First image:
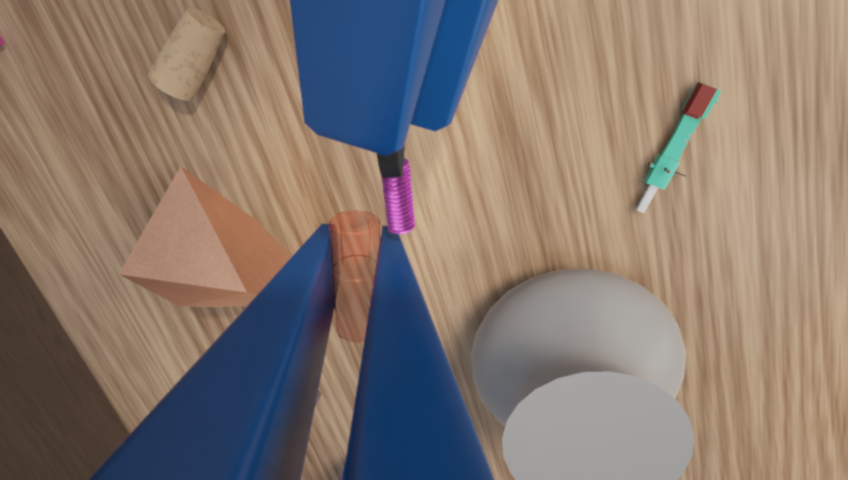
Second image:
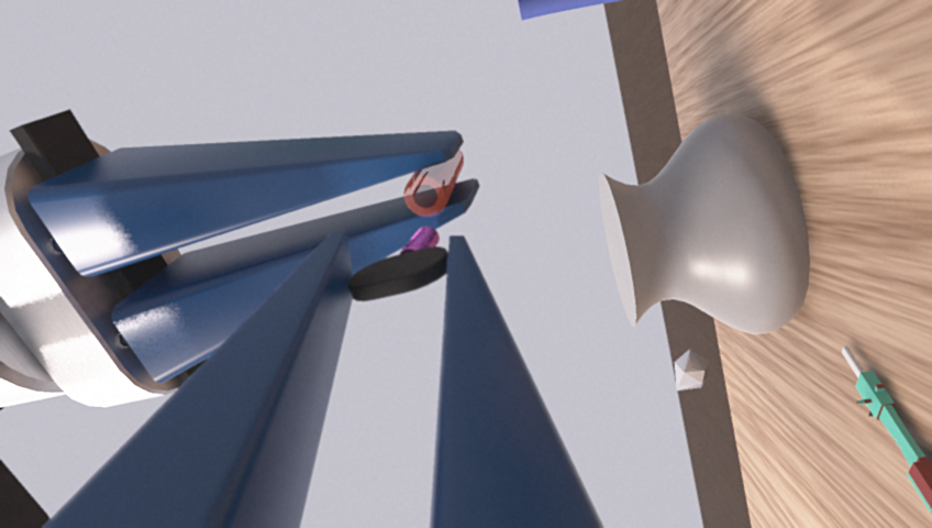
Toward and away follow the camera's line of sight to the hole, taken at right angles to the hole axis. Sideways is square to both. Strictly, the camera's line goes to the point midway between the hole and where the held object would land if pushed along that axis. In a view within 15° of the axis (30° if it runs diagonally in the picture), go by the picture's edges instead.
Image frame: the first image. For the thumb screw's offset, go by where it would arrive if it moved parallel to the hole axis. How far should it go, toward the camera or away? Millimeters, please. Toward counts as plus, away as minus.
-3.9 mm
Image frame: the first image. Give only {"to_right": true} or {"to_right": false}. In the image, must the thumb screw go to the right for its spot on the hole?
{"to_right": false}
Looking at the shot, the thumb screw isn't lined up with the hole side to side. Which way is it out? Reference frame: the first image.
Right
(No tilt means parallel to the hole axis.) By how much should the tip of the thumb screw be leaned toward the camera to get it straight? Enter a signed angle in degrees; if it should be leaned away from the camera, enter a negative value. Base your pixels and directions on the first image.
3°
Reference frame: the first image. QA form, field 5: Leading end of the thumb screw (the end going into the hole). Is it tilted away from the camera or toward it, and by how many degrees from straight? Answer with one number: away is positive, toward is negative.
3°
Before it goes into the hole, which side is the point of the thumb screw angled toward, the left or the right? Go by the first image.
It's angled toward the right.
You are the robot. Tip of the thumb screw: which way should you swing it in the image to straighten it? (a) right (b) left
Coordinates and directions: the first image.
b
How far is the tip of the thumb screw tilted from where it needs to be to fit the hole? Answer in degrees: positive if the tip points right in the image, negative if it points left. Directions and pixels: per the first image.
+6°
